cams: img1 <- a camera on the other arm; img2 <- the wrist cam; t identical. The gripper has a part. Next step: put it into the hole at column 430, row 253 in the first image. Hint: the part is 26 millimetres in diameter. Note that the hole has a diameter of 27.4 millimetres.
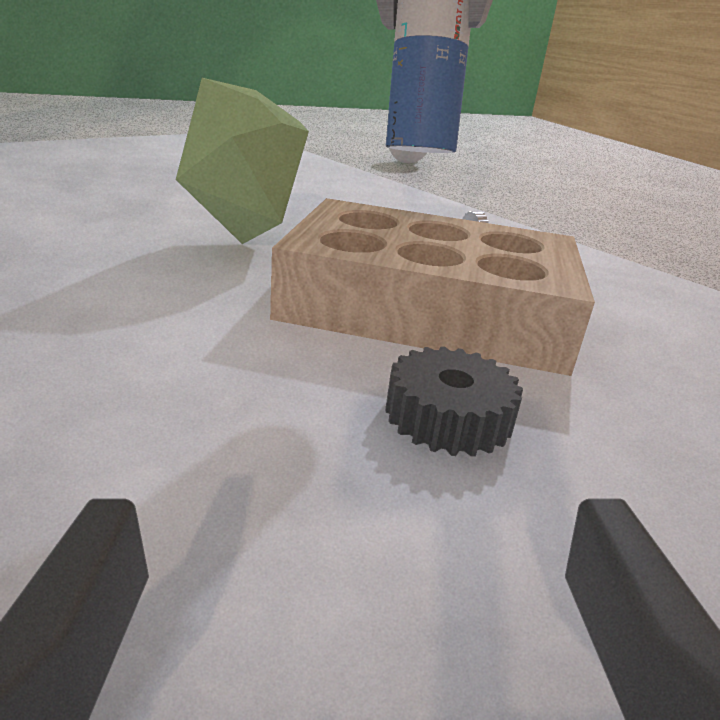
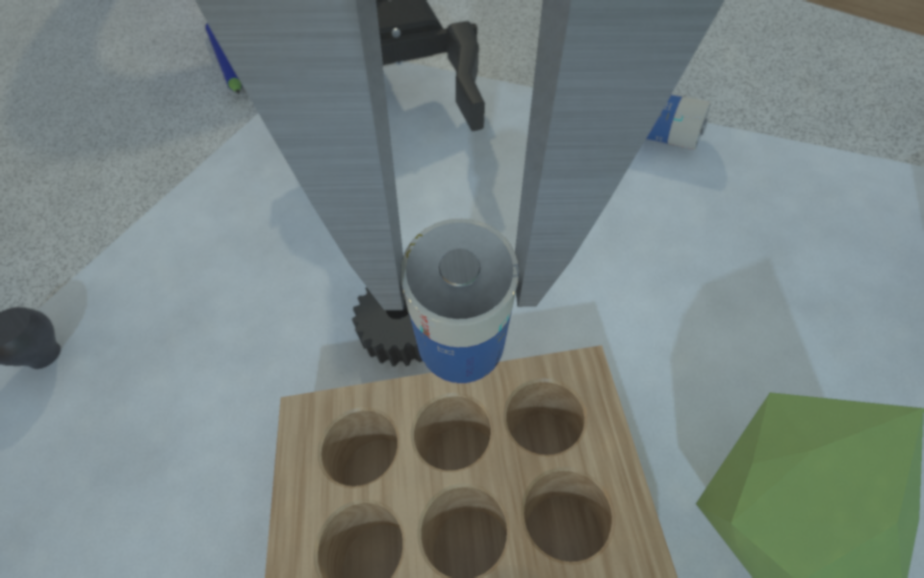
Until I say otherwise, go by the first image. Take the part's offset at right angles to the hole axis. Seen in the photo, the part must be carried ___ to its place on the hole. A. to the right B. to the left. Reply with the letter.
A
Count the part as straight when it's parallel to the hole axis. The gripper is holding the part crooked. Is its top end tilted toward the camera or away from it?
away
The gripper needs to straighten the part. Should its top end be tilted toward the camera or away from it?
toward
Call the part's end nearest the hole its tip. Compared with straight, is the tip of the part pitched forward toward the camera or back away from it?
The tip is pitched forward toward the camera.
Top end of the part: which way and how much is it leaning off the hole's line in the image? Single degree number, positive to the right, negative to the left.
-3°
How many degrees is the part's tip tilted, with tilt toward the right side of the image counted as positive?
3°
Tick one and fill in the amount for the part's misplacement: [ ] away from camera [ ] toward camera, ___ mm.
Toward camera, 9.0 mm
